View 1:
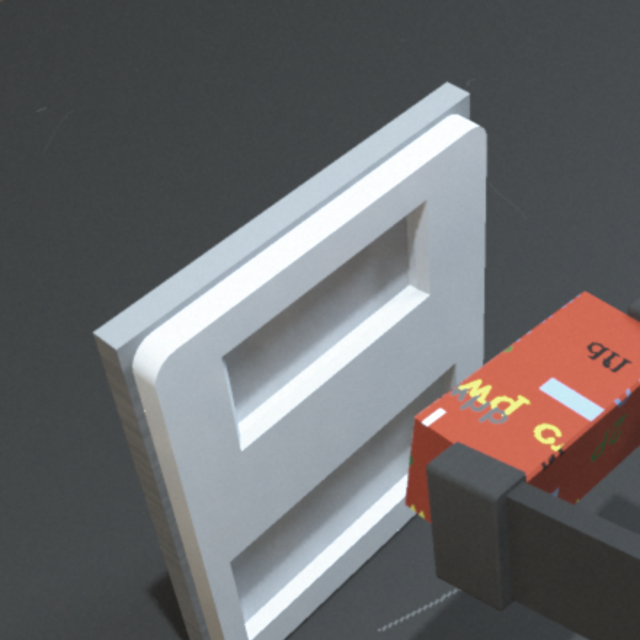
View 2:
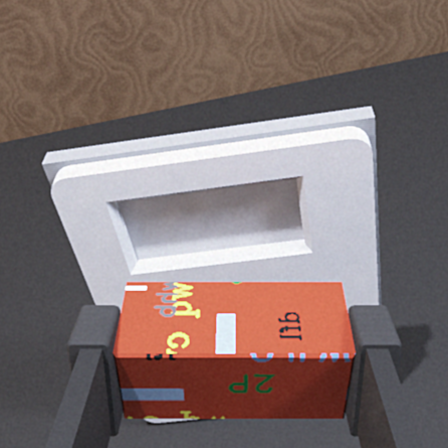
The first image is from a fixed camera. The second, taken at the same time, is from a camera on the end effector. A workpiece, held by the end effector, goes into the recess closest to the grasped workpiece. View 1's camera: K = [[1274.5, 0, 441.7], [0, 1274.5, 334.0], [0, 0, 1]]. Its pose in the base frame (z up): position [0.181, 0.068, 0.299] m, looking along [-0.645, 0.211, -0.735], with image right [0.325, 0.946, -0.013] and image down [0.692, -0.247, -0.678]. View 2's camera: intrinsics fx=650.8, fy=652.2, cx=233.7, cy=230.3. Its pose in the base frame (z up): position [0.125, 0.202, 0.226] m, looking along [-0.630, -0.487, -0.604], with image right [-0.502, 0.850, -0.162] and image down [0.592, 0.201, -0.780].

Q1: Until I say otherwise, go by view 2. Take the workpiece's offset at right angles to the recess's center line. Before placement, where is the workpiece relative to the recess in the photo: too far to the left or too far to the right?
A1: It's too far to the right.
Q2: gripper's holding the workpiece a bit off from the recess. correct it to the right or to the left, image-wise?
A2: to the left
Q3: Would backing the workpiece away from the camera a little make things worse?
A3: No
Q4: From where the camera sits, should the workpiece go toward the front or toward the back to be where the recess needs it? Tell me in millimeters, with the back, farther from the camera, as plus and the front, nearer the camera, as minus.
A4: +1.1 mm
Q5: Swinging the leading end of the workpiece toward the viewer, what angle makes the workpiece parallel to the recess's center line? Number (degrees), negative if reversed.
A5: -0.4
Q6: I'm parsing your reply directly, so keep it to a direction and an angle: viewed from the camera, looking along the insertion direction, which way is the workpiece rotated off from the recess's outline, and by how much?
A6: clockwise 9.3°
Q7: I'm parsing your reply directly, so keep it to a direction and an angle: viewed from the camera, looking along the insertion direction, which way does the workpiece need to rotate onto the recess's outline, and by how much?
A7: counterclockwise 9.3°
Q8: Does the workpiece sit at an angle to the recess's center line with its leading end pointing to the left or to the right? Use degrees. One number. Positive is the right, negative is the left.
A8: -0.3
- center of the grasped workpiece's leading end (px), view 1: (495, 392)
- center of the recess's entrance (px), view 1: (335, 323)
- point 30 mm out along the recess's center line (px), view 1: (448, 396)
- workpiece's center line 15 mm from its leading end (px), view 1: (558, 432)
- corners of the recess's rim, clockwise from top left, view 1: (231, 358), (420, 211), (423, 293), (247, 438)
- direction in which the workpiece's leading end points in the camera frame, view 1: [-0.76, -0.48, 0.44]
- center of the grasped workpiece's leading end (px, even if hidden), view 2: (234, 313)
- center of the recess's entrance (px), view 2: (211, 227)
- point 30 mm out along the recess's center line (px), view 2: (208, 298)
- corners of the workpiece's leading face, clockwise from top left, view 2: (129, 281), (338, 282), (330, 342), (138, 342)
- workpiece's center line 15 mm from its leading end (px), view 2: (234, 359)
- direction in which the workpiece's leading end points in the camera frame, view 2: [0.00, -0.62, 0.79]
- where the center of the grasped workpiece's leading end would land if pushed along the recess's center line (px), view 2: (235, 225)
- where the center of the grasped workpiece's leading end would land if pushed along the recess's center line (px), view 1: (359, 305)
